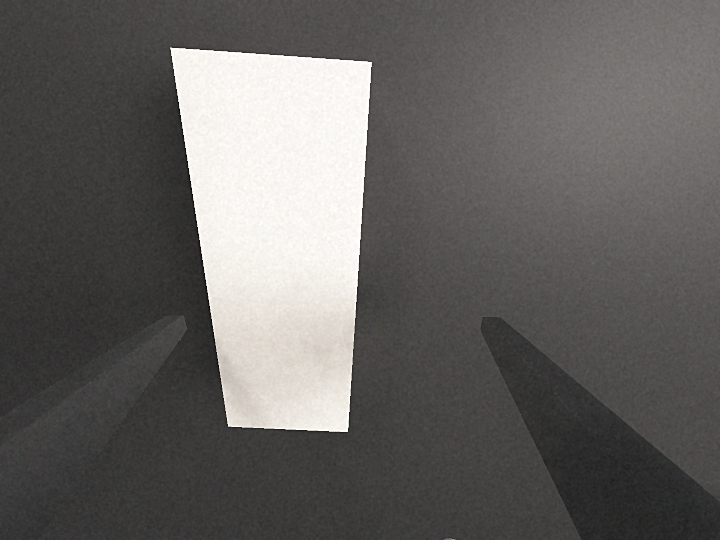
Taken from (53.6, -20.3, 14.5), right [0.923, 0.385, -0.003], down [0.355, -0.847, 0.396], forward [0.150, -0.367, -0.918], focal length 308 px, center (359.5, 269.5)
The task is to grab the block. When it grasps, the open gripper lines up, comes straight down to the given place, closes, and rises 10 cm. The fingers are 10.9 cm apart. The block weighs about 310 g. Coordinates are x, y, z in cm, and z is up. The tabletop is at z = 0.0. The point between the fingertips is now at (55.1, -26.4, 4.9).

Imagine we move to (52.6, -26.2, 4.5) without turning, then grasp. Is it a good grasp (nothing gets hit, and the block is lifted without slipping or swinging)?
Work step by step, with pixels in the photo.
Open fingertips: (125, 289) and (423, 290)
Their height above the table: 4.5 cm
Way in: clear.
Between the pads: nothing. They close 0.6 cm short of it.
Answer: No
